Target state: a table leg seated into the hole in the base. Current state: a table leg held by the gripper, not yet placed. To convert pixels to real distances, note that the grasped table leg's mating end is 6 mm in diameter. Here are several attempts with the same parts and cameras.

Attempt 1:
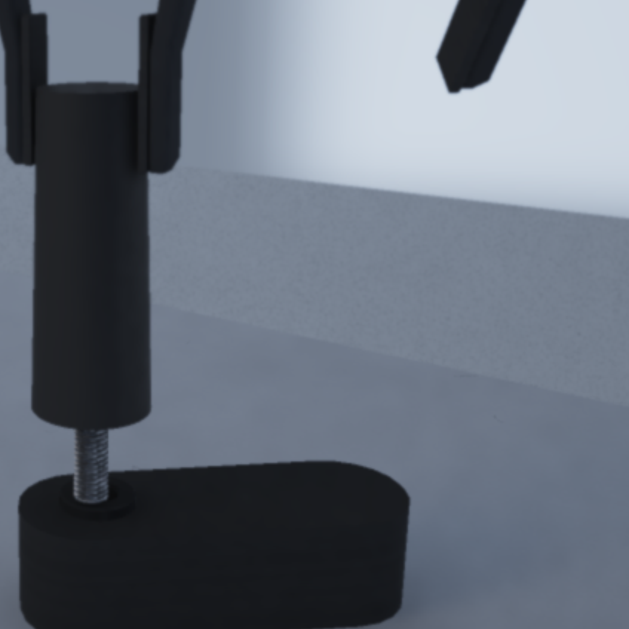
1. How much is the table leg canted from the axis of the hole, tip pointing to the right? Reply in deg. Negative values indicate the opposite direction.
0
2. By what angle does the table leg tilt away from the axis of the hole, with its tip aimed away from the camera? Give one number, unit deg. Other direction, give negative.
0
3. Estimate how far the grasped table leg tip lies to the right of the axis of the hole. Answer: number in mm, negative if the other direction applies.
-1.1
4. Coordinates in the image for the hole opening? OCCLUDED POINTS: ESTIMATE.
[97, 491]

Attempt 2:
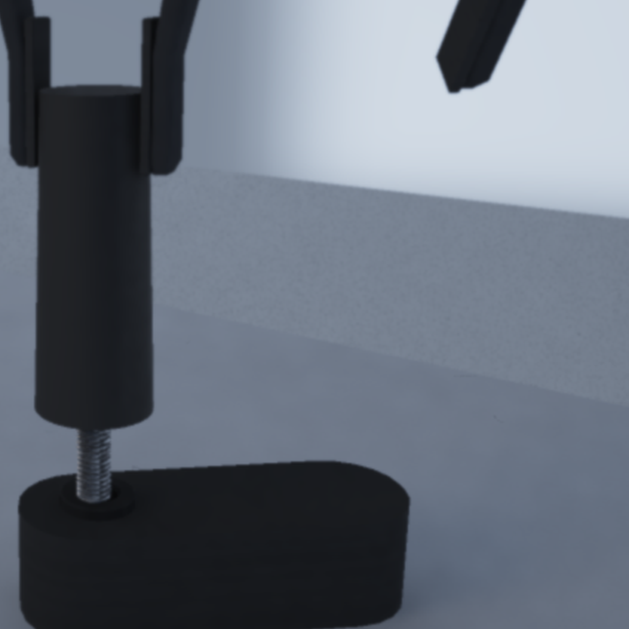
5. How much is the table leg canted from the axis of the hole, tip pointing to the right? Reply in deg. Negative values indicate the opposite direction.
0
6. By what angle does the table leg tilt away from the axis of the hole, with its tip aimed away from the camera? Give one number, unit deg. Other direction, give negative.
0
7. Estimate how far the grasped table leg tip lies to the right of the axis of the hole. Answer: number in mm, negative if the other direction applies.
-0.7
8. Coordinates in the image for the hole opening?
[97, 491]

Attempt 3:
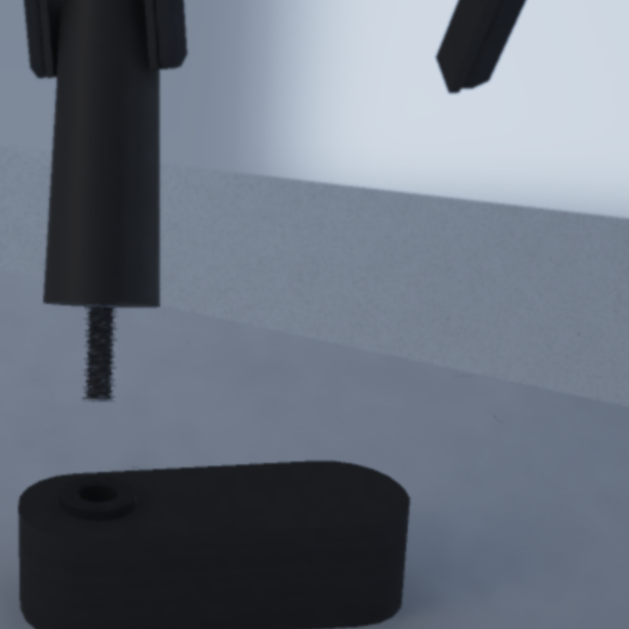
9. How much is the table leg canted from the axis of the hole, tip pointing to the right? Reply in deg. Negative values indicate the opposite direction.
-2
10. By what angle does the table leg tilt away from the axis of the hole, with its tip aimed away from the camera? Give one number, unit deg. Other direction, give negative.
-20
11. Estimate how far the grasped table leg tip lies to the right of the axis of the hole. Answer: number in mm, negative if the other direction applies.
0.1
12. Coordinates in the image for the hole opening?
[97, 491]

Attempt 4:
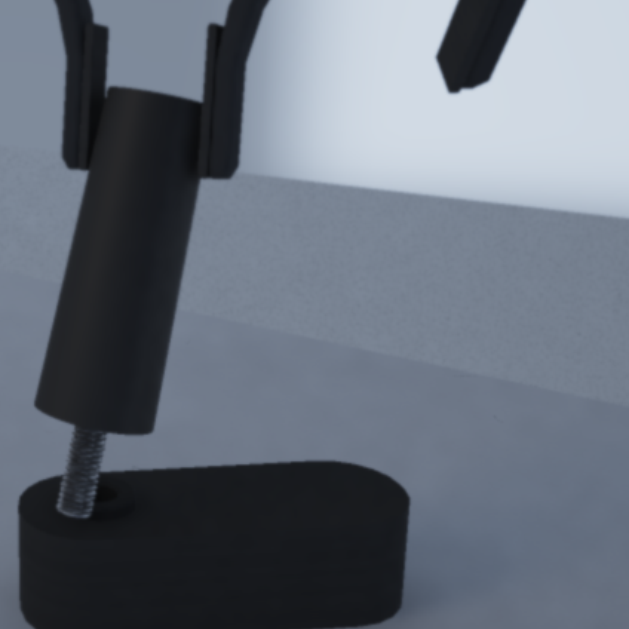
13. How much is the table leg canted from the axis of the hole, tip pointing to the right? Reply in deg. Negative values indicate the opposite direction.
-12
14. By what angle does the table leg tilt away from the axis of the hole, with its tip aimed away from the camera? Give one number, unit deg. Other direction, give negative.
-10
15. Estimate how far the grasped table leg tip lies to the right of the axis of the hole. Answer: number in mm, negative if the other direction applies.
-4.1
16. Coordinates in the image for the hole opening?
[97, 491]

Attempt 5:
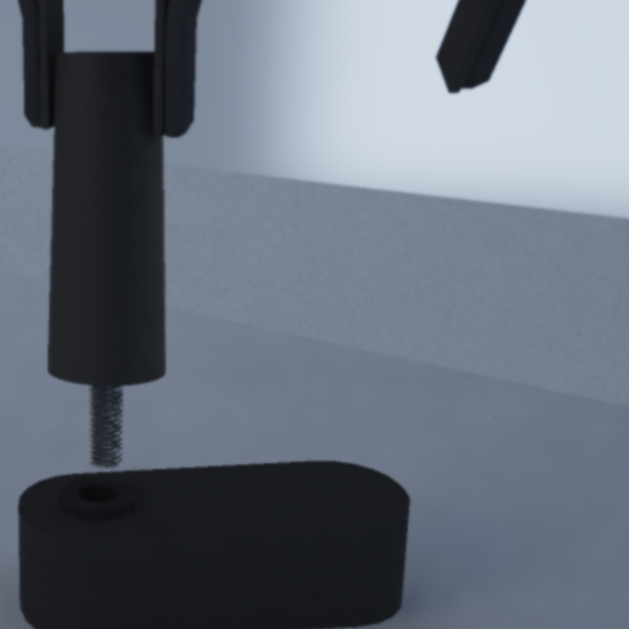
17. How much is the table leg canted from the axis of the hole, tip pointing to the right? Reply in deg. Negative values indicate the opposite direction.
0
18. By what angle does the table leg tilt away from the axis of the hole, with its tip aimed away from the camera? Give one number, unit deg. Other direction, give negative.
-6
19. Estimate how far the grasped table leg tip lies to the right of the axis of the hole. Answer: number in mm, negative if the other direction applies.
1.3
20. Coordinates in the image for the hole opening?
[97, 491]

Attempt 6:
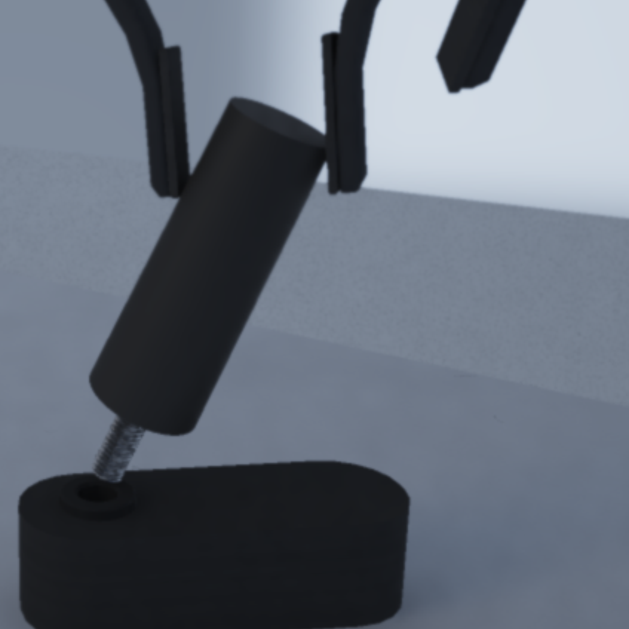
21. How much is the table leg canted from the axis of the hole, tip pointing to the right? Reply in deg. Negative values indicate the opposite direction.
-22
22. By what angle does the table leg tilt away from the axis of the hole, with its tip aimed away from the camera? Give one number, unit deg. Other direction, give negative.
8
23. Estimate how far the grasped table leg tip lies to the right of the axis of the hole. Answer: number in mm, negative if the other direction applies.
1.4
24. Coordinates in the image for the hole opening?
[97, 491]
